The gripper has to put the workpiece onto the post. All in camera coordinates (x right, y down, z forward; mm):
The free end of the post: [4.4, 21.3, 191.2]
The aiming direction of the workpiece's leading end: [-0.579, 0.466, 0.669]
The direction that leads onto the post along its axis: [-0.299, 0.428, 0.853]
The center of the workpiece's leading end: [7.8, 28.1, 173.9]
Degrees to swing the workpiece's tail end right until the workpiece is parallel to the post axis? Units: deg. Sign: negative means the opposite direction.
-18
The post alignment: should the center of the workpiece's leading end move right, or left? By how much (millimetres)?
Right, 0.4 mm
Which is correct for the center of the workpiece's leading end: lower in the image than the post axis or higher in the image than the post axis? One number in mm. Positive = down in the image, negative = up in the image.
+13.9
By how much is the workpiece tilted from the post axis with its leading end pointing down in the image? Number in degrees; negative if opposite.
+7
